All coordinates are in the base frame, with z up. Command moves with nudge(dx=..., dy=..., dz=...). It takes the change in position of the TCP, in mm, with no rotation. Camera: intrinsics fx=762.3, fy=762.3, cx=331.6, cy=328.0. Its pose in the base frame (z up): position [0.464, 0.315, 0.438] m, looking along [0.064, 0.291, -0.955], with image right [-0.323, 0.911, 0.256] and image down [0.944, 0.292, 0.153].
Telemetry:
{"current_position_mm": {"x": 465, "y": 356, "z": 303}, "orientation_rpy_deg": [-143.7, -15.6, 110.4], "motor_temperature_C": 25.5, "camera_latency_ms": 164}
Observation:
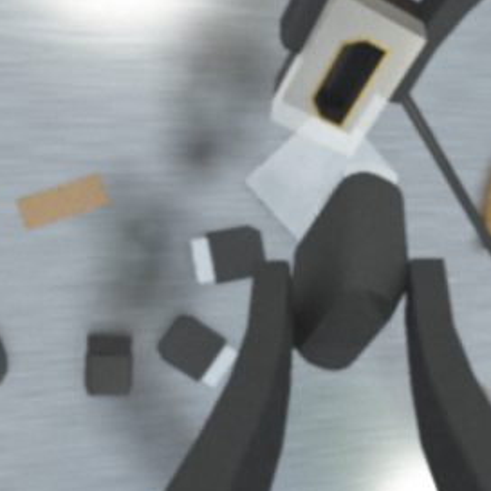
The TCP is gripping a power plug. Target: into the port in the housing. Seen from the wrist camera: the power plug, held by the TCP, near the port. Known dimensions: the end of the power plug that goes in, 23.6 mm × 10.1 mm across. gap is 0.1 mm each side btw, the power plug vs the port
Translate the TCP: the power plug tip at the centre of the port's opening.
nudge(dx=-32, dy=-2, dz=-33)
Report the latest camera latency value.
164 ms
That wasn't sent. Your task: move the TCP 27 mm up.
nudge(dx=0, dy=0, dz=27)
